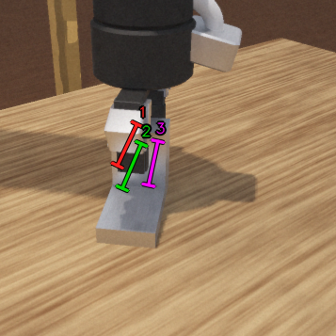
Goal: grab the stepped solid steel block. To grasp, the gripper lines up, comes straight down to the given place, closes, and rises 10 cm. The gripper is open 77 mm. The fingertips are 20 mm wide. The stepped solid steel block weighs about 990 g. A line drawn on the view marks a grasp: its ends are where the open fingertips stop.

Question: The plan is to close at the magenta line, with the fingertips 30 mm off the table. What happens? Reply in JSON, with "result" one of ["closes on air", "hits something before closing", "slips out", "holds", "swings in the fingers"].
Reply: {"result": "holds"}
